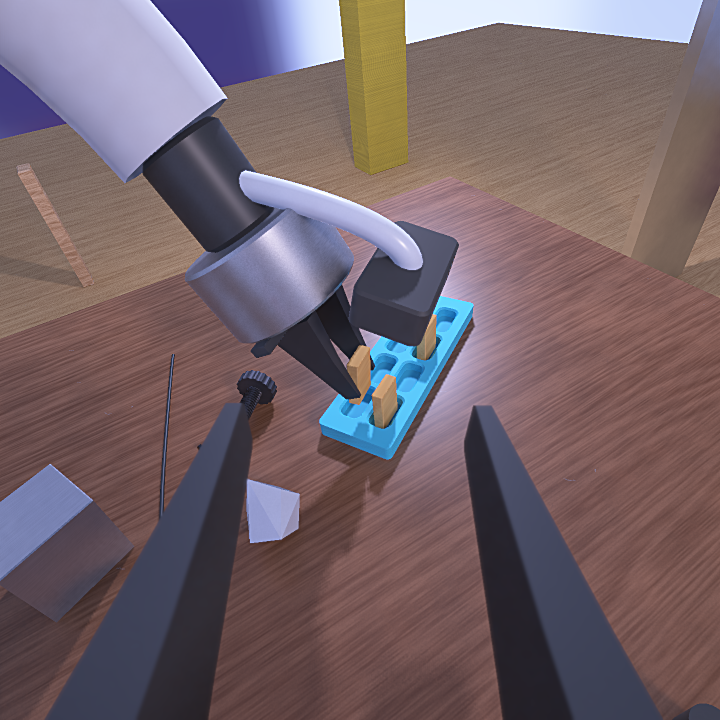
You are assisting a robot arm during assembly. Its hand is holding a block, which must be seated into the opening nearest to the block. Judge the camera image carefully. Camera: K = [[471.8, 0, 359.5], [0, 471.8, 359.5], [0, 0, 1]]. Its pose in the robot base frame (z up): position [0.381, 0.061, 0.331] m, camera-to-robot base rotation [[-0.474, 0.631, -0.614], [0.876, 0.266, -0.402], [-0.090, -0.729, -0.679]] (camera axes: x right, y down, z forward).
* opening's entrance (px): (358, 400)
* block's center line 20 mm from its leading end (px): (359, 370)
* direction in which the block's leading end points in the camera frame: [0.03, 0.78, 0.63]
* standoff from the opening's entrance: 17.2 mm
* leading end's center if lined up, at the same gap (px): (355, 383)
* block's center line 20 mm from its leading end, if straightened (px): (357, 372)
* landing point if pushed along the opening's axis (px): (362, 410)
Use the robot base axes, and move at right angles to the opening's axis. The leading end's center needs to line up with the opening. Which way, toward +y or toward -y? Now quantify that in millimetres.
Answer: 7.1 mm -y
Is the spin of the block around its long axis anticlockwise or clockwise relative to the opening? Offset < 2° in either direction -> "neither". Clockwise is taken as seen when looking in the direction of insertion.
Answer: anticlockwise
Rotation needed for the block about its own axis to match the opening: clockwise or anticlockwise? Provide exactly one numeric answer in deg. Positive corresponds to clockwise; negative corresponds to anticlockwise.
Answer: 7
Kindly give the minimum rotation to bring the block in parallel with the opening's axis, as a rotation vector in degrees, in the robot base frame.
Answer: [1, 5, 0]
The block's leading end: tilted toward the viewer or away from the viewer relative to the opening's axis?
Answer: toward
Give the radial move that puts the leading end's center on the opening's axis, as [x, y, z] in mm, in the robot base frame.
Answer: [-7.0, -7.1, 0.0]
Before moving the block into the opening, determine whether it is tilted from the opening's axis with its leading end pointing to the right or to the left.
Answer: left
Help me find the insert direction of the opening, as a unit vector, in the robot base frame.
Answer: [0.00, 0.00, -1.00]
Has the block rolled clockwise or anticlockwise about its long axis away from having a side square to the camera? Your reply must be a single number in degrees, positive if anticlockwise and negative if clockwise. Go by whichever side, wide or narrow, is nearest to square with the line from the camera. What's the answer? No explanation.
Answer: -23
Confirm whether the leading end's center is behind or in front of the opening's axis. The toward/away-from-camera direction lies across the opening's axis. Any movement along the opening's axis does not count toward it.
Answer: in front
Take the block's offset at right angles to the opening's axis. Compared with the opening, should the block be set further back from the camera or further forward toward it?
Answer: Further back
